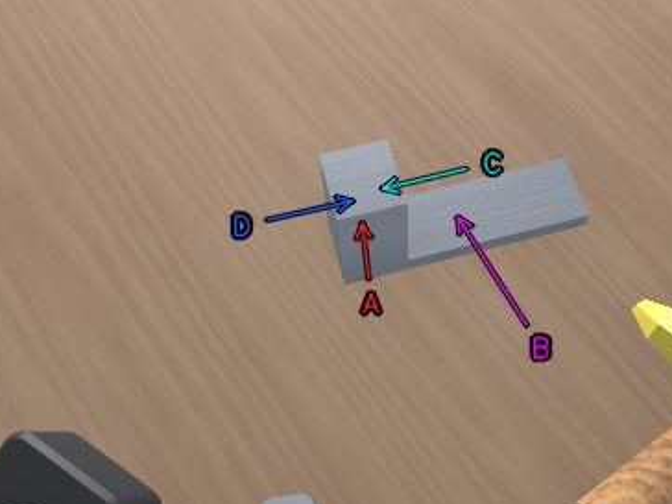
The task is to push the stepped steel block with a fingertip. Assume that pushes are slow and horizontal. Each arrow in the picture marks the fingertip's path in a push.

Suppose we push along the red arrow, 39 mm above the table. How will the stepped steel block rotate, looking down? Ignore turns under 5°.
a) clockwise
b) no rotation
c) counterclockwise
a

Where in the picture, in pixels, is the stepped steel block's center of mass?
[404, 213]

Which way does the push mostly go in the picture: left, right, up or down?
up

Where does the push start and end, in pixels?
From [368, 278] to [362, 223]
